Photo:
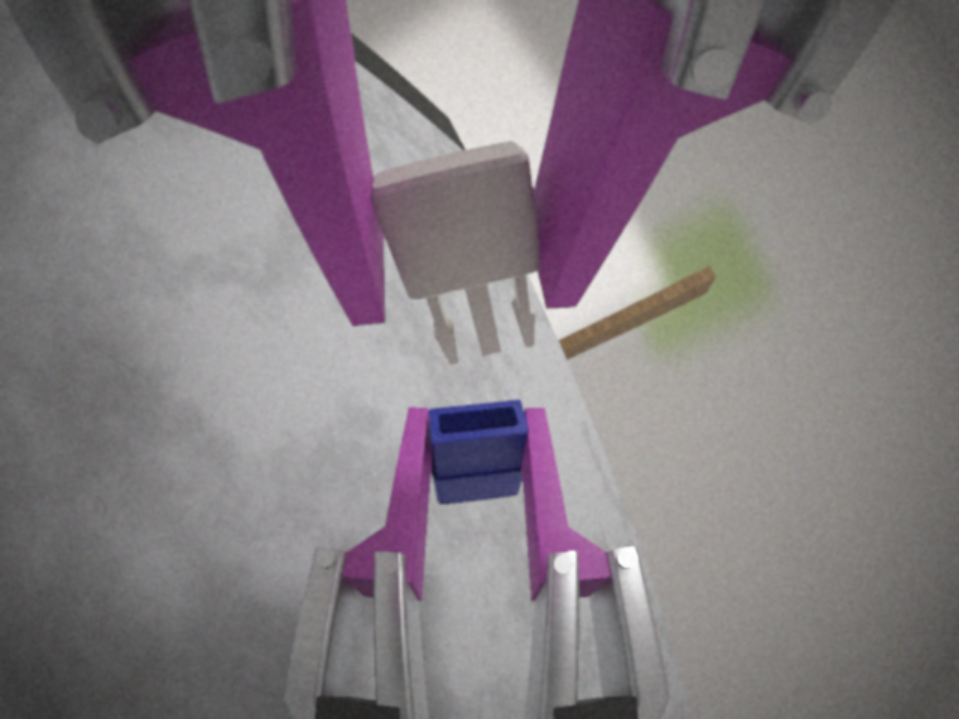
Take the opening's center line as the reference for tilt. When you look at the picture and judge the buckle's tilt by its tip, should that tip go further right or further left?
The tip should go further left.

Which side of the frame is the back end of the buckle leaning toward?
Left

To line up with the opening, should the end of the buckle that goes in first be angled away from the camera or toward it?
toward

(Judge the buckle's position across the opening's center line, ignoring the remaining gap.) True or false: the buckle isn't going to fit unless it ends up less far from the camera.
False

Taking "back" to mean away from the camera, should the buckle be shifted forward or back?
back

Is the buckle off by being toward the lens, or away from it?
Toward the lens, 1.0 mm.

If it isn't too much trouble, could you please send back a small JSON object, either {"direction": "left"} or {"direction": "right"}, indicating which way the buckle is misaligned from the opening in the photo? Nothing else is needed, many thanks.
{"direction": "right"}
